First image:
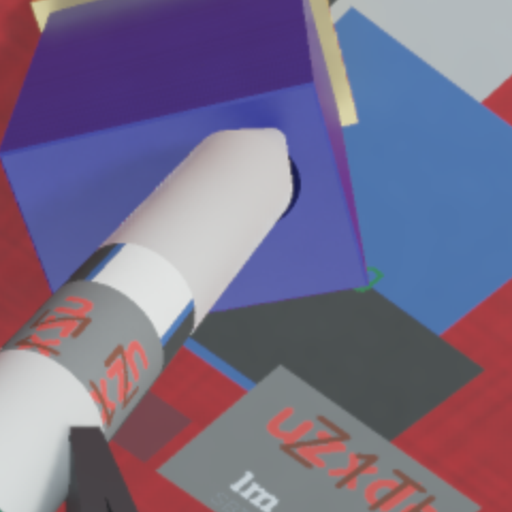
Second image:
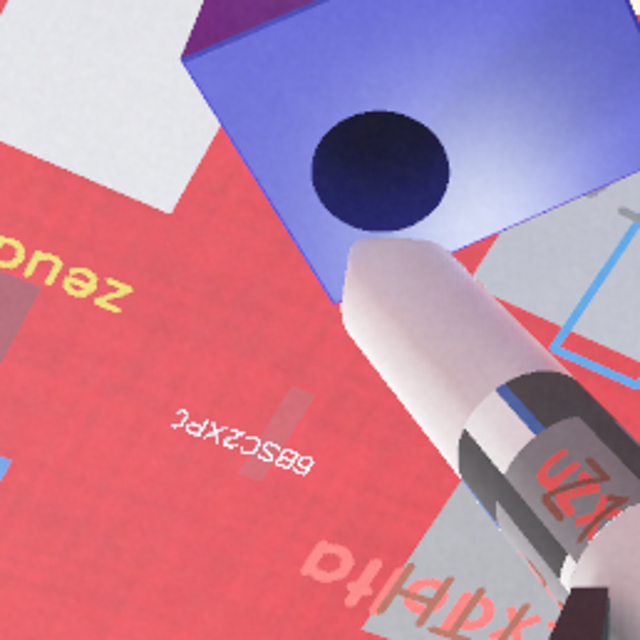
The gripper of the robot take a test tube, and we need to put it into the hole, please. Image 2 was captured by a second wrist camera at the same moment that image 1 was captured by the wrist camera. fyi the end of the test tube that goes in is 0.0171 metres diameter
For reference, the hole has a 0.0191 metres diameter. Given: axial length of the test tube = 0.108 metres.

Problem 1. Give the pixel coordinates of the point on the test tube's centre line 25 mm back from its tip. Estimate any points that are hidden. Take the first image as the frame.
(217, 204)

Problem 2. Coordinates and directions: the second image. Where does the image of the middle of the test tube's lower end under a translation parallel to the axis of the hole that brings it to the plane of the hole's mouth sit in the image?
(364, 243)

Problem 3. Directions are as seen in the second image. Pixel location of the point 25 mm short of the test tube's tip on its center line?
(431, 328)

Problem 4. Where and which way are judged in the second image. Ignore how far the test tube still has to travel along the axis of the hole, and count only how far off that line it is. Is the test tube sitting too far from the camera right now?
Yes

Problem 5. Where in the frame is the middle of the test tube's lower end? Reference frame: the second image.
(363, 251)

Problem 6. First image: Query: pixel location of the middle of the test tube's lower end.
(273, 139)

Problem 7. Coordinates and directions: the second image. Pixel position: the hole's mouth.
(381, 172)

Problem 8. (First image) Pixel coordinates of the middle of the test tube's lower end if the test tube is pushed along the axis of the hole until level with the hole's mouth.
(273, 132)

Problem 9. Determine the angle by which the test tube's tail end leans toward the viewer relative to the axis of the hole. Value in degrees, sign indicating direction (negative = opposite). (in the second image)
4

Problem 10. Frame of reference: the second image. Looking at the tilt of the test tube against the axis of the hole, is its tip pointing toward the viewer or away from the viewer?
Away

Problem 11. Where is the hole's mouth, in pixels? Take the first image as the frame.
(245, 184)

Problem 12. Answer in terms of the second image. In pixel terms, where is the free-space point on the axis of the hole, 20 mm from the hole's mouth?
(378, 238)

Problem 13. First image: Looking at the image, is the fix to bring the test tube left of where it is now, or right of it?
The fix is to bring it left.
